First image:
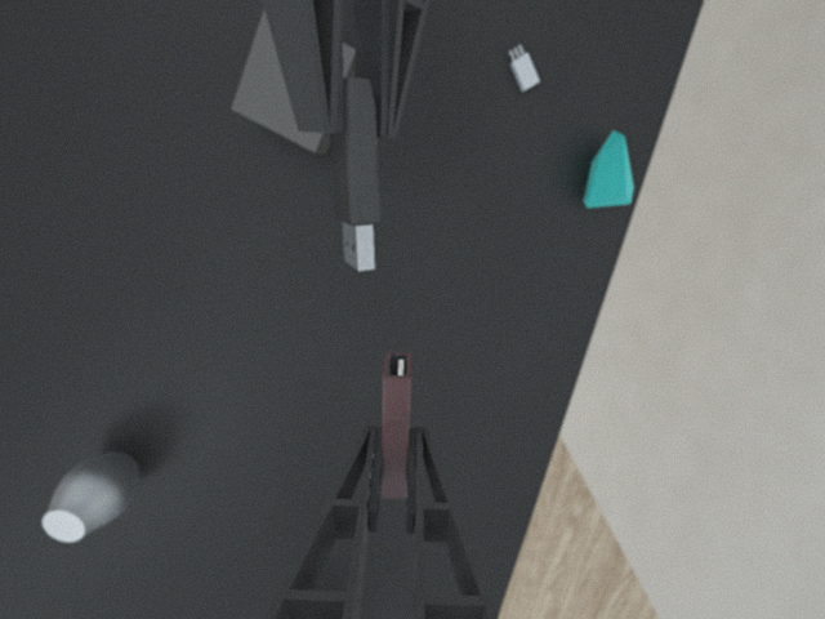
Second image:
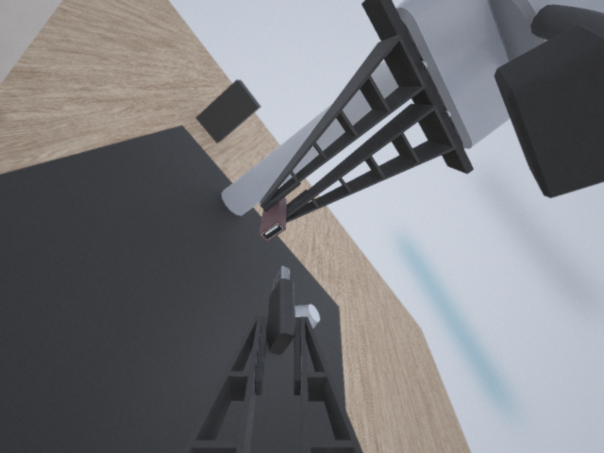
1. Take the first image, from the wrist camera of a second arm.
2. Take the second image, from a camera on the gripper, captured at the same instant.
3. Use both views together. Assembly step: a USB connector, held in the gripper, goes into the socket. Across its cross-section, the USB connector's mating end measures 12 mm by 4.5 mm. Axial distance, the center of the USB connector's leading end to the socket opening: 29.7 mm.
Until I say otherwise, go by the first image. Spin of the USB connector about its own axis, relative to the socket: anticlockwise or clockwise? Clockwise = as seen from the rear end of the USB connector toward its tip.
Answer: anticlockwise
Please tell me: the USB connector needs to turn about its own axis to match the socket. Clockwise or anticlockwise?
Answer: clockwise
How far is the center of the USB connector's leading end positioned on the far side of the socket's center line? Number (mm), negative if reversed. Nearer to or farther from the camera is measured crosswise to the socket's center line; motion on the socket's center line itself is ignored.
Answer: 2.3
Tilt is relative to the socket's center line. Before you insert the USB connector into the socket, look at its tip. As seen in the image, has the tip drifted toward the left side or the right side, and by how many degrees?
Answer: The right side, 2 degrees
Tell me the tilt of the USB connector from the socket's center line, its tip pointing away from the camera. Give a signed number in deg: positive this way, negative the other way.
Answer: 0
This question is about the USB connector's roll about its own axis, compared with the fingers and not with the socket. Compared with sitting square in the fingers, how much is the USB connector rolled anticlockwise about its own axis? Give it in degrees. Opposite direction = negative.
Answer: -24
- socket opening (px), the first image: (398, 364)
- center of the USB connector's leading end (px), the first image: (359, 265)
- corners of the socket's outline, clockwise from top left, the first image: (390, 354), (406, 355), (405, 375), (388, 375)
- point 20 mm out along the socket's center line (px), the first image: (399, 301)
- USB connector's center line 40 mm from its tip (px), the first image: (350, 103)
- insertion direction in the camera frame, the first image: [-0.03, 0.93, 0.36]
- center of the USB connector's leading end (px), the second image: (281, 274)
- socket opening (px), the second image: (272, 231)
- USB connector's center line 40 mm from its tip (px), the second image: (281, 335)
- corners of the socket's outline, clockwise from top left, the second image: (261, 234), (277, 223), (282, 229), (267, 239)
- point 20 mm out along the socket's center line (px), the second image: (270, 249)
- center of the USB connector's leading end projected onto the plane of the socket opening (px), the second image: (282, 245)
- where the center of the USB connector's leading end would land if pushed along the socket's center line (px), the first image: (360, 361)
